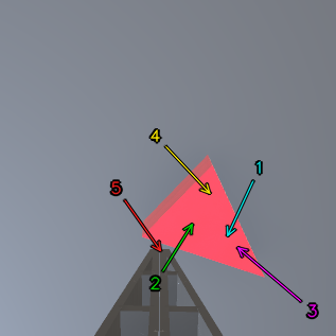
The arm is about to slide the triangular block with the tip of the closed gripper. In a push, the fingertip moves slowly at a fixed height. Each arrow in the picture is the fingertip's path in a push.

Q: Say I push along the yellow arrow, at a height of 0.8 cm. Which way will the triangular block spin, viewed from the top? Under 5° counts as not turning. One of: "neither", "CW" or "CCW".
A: CW
